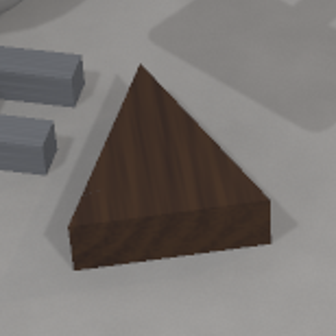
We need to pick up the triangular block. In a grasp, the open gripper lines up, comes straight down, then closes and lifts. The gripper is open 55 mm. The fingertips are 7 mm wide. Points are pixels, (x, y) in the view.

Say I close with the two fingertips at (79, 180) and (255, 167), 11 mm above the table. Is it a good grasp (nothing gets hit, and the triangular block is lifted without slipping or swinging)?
Yes
